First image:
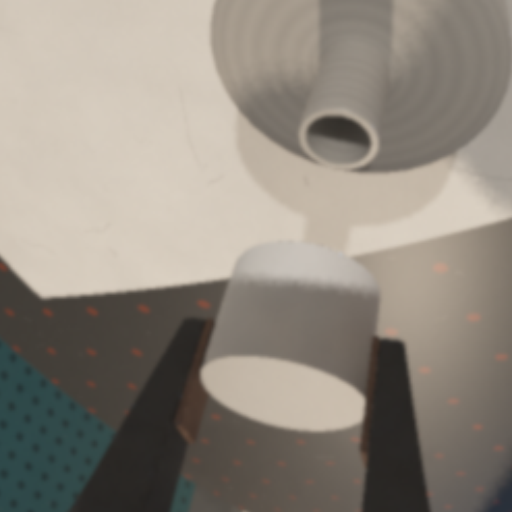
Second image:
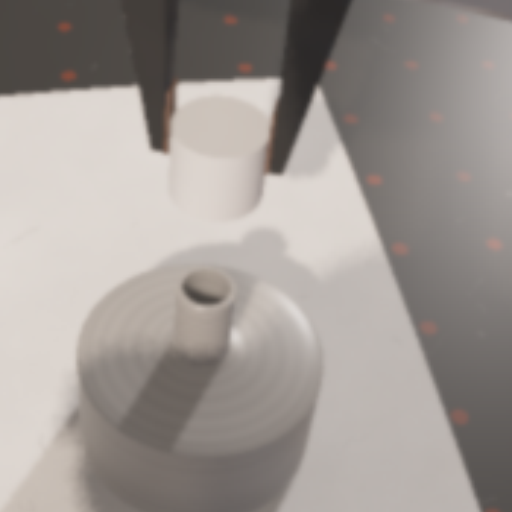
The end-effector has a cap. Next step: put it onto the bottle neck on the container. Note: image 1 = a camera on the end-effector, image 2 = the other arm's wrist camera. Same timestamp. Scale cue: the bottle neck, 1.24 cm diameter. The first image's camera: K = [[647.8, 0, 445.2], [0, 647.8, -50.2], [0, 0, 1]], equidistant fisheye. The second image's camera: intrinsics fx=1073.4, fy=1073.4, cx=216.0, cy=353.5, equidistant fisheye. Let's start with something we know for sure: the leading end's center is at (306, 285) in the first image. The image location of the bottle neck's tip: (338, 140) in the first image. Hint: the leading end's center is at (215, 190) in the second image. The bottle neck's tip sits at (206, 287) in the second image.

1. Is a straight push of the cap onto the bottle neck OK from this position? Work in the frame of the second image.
Yes. It's lined up and straight, so push it straight on.

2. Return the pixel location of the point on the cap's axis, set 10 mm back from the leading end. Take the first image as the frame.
(292, 354)

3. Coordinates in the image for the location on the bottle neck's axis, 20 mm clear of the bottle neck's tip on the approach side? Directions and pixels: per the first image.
(315, 240)

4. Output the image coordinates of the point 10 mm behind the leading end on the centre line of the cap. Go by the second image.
(219, 149)

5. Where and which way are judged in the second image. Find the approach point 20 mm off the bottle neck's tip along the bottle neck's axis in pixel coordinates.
(212, 217)

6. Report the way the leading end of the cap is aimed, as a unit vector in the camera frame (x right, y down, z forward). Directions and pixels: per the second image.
[-0.07, 0.62, 0.78]

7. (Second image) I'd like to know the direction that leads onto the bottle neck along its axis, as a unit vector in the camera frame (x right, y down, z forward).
[-0.07, 0.63, 0.77]

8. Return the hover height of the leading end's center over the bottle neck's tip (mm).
27.2

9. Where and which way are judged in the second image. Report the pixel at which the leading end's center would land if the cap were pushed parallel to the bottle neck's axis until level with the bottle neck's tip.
(206, 288)

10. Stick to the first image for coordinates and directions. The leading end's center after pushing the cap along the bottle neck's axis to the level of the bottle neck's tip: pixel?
(339, 141)
